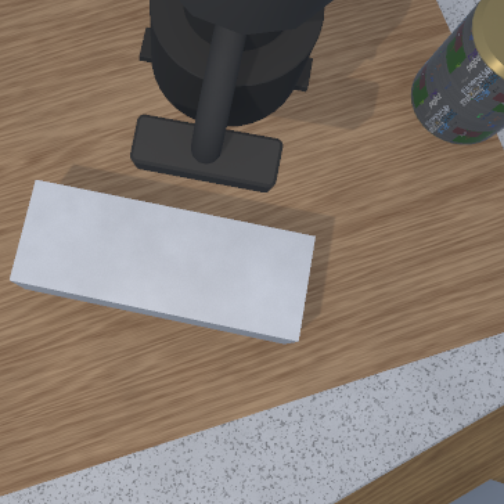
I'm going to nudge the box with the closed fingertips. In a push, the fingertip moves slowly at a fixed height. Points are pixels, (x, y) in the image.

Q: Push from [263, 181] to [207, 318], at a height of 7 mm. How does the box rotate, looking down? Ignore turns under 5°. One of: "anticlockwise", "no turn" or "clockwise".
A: clockwise
